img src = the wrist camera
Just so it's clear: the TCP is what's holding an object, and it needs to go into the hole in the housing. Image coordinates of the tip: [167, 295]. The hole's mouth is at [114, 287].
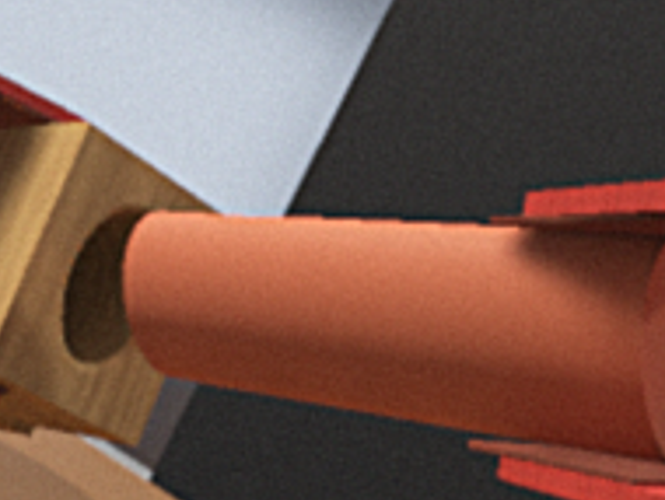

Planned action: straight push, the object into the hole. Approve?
No. Roll the object 40° clockwise, as seen from its tail end. Move the object 0.7 mm toward the top of the picture and 2.1 mm to the near side. Then guide it straight in.
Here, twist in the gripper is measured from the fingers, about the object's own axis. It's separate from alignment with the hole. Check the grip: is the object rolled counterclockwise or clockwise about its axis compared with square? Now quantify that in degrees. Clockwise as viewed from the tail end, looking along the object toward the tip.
Counterclockwise, 18°
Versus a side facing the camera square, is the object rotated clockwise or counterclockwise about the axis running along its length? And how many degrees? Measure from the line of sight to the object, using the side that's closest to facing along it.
Counterclockwise, 19°
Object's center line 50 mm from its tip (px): [403, 322]
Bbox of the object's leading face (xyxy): [123, 212, 208, 377]
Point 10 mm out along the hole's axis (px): [152, 289]
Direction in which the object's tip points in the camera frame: [-0.68, -0.09, 0.73]
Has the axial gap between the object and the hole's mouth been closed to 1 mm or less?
No
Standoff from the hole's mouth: 11.0 mm
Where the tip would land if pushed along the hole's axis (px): [124, 292]
